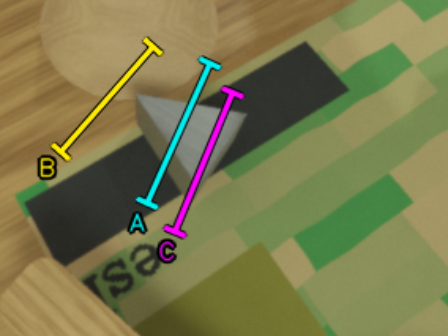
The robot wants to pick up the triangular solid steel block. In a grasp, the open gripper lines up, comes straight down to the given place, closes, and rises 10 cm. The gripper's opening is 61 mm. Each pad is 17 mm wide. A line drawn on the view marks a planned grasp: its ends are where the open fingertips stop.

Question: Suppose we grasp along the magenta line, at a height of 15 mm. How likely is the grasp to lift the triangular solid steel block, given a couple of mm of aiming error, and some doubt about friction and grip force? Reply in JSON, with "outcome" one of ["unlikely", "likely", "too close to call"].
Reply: {"outcome": "likely"}
